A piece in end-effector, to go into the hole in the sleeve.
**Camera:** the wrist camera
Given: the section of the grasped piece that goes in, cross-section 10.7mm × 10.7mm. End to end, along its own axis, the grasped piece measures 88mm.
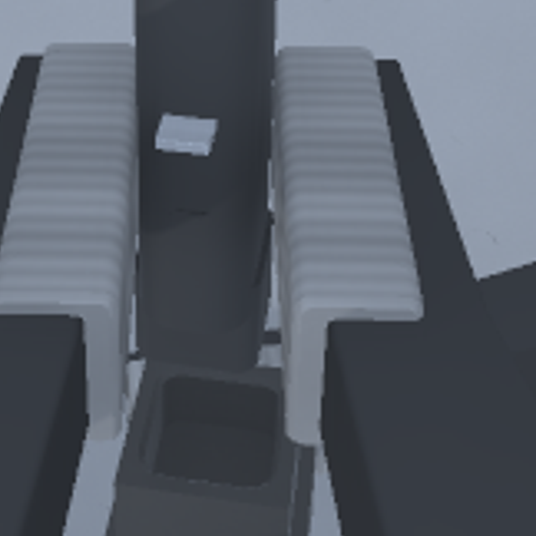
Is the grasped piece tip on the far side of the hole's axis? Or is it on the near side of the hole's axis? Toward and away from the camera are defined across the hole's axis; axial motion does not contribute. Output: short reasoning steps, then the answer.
Tip at (204, 323), hole at (214, 424)
Gap along the axis ≈ 11.0 mm
Pushed straight in, it lands at (203, 412)
Its miss has a component of 12.2 px to the far side
Scale that way ≈ 8.82 px/mm
Offset = 12.2 / 8.82 = 1.4 mm
Answer: far side
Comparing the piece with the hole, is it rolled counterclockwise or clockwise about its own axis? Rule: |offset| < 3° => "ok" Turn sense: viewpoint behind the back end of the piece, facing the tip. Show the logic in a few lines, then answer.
Across its tip, its midline runs from (148, 315) to (261, 331)
Matched to the hole, that would run from (148, 316) to (261, 330)
So it's rolled about 1° clockwise
Answer: ok
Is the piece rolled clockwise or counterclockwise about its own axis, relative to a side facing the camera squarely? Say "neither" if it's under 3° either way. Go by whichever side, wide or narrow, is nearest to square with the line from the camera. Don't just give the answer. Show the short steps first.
Across its tip, its midline runs from (148, 315) to (261, 331)
Square to the camera, that would run from (147, 322) to (262, 324)
So it's rolled about 10° clockwise
Answer: clockwise
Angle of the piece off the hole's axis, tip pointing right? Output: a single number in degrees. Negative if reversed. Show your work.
Tip at (204, 323)
30 mm back along its center line: (208, 36)
If it were straight, that would be at (207, 36)
The difference has a component of 0.6 px right
At about 12.87 px/mm, that's 0.6 / 12.87 = 0.0 mm
Its back end leans asin(0.0 / 30) = 0° that way
Answer: 0
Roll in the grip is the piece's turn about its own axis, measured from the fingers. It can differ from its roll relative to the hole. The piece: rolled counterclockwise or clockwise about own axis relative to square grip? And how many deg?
10° clockwise
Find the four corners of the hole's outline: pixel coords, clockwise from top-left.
(164, 368), (282, 384), (269, 486), (140, 467)
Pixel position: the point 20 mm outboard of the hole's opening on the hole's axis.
(216, 256)
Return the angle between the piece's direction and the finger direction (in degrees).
90
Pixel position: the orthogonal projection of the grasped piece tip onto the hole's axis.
(215, 335)
